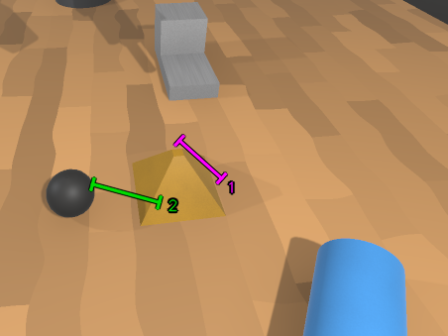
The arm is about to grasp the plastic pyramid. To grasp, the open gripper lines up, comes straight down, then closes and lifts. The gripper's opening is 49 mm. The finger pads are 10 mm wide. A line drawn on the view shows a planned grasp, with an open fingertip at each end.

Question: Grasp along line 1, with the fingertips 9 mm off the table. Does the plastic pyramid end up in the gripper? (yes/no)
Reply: no
